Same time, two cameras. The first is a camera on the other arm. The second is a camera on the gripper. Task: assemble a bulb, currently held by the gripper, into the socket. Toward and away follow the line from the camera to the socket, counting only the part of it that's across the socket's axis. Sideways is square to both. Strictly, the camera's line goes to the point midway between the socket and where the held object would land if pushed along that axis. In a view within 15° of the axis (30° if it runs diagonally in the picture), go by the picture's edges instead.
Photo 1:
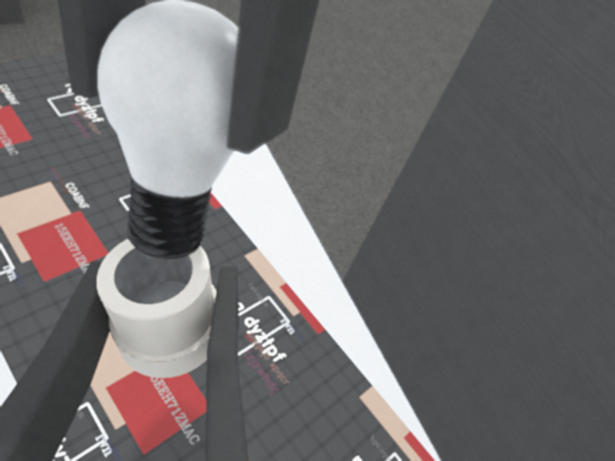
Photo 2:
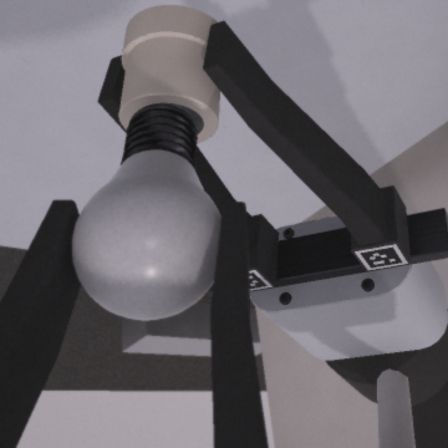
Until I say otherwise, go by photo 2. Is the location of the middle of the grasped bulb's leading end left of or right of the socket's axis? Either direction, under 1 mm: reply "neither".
left
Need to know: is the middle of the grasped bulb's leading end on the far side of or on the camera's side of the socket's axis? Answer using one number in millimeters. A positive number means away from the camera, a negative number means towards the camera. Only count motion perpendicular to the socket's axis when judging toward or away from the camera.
-5.9
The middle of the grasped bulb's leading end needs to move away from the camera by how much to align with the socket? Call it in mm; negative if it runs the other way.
5.9
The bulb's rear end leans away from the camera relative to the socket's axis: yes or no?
no
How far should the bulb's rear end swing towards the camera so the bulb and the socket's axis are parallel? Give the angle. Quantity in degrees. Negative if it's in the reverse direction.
-18
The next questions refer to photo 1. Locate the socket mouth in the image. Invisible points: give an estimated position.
(153, 271)
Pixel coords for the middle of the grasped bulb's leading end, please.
(165, 236)
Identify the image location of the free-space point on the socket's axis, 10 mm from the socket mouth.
(146, 244)
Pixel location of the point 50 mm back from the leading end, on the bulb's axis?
(194, 7)
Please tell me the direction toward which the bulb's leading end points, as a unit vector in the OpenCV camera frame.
[-0.26, 0.79, 0.56]
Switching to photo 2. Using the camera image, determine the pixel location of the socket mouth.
(169, 122)
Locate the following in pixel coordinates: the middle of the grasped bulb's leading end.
(163, 129)
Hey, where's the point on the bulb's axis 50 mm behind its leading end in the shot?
(144, 304)
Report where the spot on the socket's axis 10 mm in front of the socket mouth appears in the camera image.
(166, 156)
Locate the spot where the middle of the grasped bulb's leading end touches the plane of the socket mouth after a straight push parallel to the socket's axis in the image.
(165, 109)
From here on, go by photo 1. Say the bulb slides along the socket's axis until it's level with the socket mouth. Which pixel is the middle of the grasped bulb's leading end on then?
(169, 252)
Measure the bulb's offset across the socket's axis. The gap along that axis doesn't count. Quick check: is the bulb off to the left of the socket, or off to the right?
It's off to the right.
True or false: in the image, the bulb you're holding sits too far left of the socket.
False
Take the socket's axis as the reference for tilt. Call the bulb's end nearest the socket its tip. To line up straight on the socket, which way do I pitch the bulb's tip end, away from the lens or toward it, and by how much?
Away from the lens, 9°
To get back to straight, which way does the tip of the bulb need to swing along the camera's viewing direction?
Away from the camera
